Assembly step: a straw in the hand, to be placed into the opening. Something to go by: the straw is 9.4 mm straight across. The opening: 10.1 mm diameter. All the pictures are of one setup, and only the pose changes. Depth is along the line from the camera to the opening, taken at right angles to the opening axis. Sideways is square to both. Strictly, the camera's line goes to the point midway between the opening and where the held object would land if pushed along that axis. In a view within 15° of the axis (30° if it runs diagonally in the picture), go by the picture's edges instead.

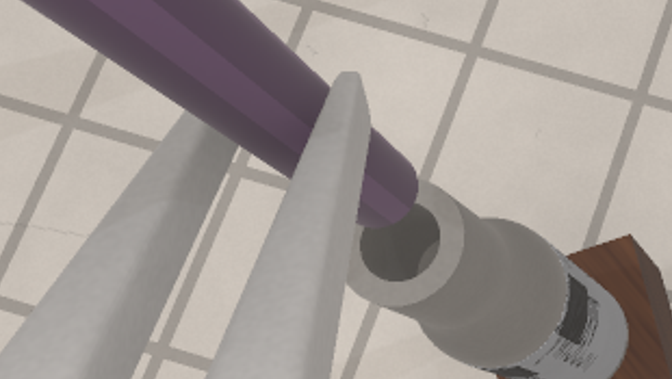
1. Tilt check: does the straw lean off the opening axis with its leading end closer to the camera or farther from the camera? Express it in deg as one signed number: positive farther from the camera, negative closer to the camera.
2

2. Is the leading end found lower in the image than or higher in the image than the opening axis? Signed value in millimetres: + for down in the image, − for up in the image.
-3.9

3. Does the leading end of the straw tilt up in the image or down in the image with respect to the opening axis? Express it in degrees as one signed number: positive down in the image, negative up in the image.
1
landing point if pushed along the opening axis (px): [406, 206]

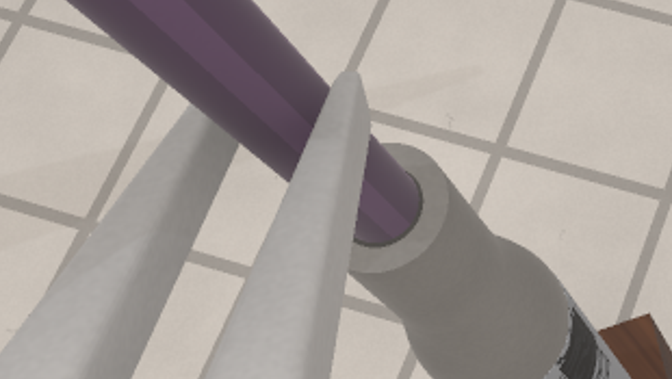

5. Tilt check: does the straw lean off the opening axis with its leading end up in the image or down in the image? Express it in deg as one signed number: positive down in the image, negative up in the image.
-5

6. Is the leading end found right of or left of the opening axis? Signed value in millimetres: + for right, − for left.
0.1

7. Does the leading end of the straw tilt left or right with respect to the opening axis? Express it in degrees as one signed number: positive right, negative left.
-5
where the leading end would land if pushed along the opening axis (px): [382, 206]
